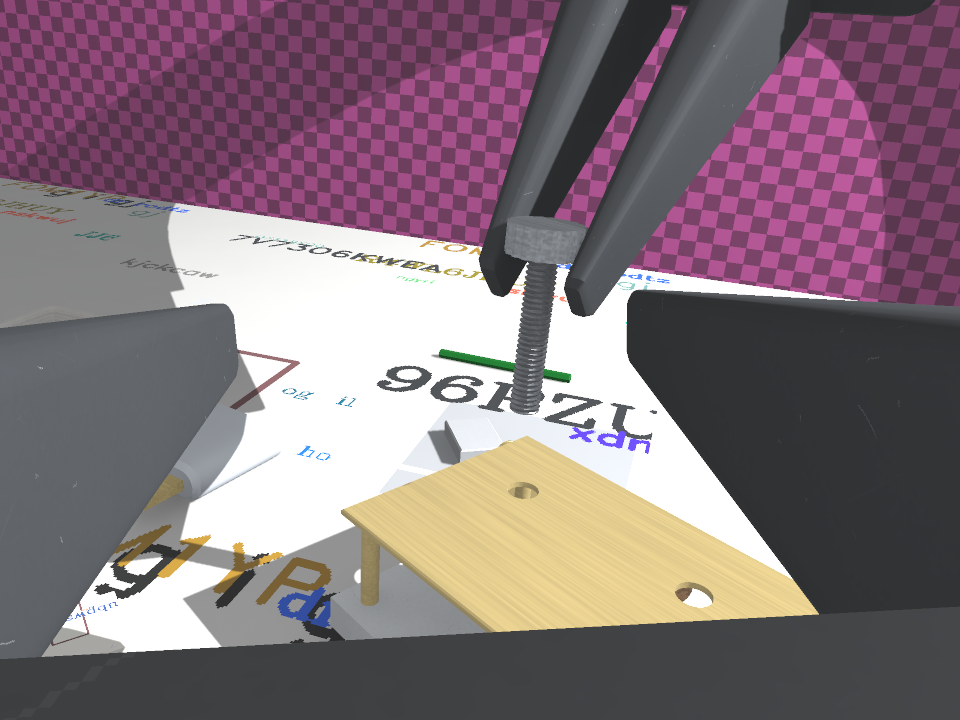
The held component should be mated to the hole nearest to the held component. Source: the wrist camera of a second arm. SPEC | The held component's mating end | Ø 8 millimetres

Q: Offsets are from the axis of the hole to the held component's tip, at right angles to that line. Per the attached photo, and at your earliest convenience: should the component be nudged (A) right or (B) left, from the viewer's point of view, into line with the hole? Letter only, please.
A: A

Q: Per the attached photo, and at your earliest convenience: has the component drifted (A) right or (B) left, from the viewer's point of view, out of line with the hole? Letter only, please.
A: B

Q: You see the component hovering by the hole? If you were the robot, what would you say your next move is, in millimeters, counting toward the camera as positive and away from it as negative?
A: -3.9 mm

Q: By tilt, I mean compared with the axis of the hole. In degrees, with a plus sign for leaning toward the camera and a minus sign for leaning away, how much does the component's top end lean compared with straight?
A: -3°
